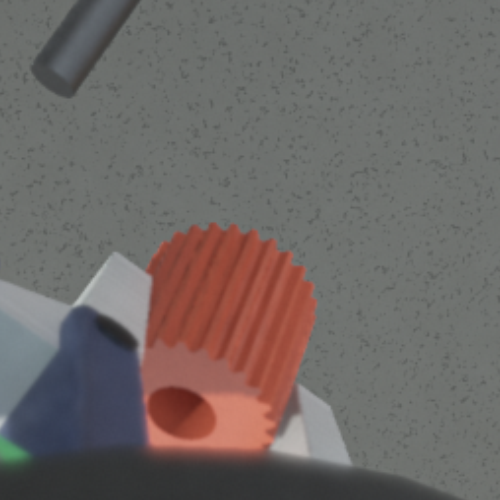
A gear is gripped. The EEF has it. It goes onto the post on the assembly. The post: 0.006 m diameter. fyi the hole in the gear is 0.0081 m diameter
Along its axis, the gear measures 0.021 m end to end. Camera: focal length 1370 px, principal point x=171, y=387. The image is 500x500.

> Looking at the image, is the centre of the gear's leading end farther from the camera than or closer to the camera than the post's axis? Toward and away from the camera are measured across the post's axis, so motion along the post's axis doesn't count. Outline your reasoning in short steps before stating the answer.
Leading end at x=231, y=294, post at x=51, y=80
Gap along the axis ≈ 7.2 mm
Pushed straight on, it lands at x=261, y=246
Its miss has a component of 17.1 px farther from the camera
Scale that way ≈ 2.99 px/mm
Offset = 17.1 / 2.99 = 5.7 mm
Answer: farther

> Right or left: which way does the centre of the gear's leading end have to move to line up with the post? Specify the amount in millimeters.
left, 31.5 mm

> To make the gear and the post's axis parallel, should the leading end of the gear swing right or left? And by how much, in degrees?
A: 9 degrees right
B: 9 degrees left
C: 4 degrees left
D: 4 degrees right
D

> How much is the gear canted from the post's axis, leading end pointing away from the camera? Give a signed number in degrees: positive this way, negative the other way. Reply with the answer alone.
31
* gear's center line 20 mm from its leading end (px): x=184, y=405
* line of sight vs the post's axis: 69 degrees
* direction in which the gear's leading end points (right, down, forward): [0.29, -0.66, 0.69]
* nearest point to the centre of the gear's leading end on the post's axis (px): x=17, y=129
